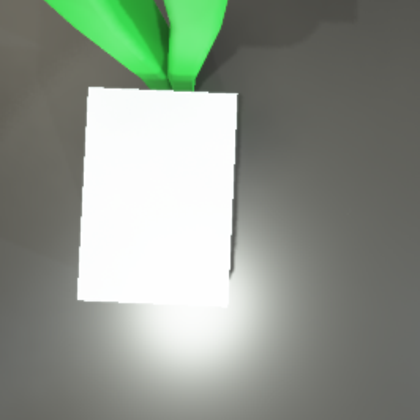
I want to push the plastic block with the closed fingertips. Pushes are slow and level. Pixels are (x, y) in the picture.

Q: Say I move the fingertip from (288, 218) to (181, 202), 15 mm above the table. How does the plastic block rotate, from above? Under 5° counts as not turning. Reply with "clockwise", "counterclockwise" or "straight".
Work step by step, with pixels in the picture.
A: In the picture, it goes mostly left.
The center of mass is at (165, 199).
The push's line passes through the center of mass.
Pushing left, through the center of mass, slides it with almost no turn.
Answer: straight
